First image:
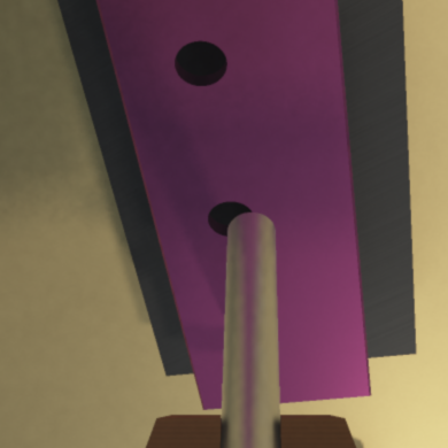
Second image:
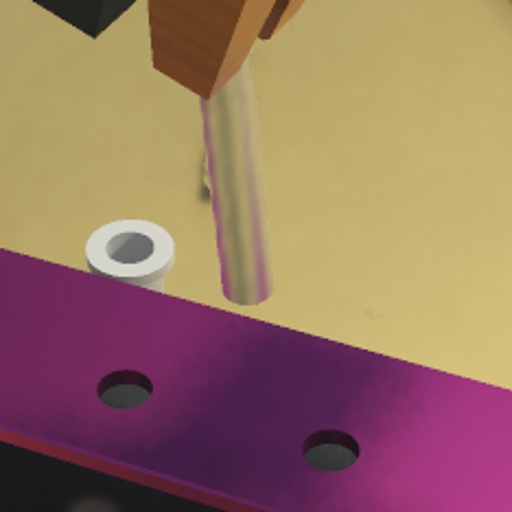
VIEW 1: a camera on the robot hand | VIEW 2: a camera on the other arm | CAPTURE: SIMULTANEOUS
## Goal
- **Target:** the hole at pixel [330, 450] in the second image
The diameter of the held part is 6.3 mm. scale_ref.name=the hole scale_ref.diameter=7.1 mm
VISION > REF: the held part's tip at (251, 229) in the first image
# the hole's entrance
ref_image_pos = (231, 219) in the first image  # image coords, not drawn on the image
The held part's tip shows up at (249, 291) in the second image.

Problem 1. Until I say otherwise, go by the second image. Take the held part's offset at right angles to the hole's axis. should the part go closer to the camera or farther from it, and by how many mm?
closer to the camera, 9.0 mm

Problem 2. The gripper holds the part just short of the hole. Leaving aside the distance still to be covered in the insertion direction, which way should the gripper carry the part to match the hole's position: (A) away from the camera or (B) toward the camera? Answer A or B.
B

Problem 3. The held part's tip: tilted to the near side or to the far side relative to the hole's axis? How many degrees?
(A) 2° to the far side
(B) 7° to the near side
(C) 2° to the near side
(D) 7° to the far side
C

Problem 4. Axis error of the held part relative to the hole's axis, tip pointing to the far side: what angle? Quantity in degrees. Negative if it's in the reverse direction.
-2

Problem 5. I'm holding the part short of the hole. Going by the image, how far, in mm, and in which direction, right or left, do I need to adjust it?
10.2 mm, right

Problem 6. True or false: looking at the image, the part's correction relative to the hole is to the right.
True

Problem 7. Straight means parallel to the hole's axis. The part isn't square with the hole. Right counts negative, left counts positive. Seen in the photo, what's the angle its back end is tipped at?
5°

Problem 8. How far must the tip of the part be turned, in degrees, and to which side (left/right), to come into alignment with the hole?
5 degrees, left
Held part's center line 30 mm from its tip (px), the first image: (250, 388)
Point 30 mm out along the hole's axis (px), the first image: (228, 367)
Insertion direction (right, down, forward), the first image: [0.02, -0.71, 0.71]
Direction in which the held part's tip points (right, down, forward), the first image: [0.03, -0.64, 0.77]
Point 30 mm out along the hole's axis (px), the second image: (338, 263)
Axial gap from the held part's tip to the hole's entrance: 17.5 mm
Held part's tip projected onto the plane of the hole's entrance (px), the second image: (249, 396)
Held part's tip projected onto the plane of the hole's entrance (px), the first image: (251, 149)

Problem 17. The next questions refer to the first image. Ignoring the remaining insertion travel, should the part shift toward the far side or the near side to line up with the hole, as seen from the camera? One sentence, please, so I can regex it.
It should shift toward the far side.

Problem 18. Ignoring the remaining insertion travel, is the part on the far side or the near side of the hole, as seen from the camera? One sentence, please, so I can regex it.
It is on the near side.
